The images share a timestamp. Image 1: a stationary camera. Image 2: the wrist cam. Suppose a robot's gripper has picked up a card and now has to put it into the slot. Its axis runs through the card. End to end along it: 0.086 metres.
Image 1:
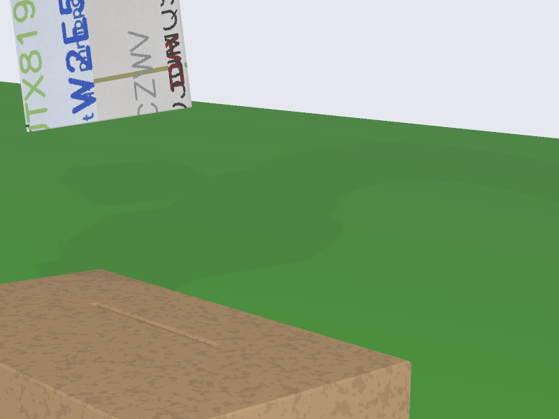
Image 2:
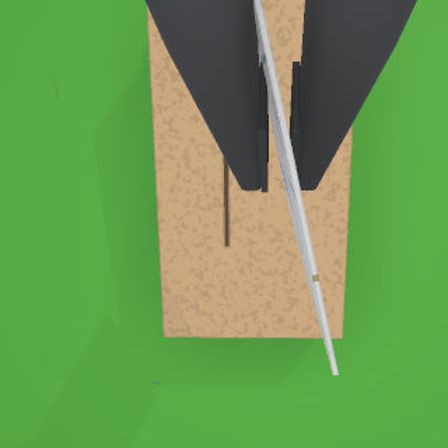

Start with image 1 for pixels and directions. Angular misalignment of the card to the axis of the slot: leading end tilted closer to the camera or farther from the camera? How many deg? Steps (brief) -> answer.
If it were straight, the card would be seen about 86° from end-on
It's seen about 93° from end-on
Its rear end leans 93 - 86 = 7° farther from the camera, so its leading end points closer to the camera
So: 7 deg closer
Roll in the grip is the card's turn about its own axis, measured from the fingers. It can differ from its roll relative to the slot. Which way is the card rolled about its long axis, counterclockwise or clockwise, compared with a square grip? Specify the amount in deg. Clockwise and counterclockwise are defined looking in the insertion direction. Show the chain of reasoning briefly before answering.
Across its leading end, its midline runs from (31, 131) to (186, 108)
Square in the fingers, that would run from (50, 130) to (167, 109)
So it's rolled about 13° counterclockwise
So: 13 deg counterclockwise
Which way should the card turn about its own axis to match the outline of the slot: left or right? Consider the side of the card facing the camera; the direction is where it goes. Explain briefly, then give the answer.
Across its leading end, its midline runs from (31, 131) to (186, 108)
Matched to the slot, that would run from (51, 130) to (166, 109)
So it's rolled about 14° right
So: left
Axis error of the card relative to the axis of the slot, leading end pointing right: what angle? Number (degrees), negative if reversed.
+7
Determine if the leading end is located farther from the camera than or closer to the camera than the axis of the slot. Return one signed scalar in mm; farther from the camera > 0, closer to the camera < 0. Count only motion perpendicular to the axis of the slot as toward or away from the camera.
-17.8
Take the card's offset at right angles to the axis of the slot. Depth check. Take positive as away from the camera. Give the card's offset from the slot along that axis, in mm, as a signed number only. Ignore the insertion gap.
-17.8
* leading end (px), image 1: (104, 120)
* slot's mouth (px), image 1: (150, 322)
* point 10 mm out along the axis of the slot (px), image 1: (150, 286)
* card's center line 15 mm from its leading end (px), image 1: (97, 59)
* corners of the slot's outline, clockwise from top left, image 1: (93, 304), (98, 303), (215, 343), (210, 344)
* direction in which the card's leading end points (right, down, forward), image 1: [0.11, 0.99, 0.05]
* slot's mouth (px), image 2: (225, 176)
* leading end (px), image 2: (277, 146)
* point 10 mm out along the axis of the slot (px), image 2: (223, 176)
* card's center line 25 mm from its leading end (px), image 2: (281, 157)
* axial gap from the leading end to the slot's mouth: 55.9 mm
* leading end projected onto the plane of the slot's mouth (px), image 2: (275, 154)
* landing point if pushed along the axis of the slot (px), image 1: (106, 341)
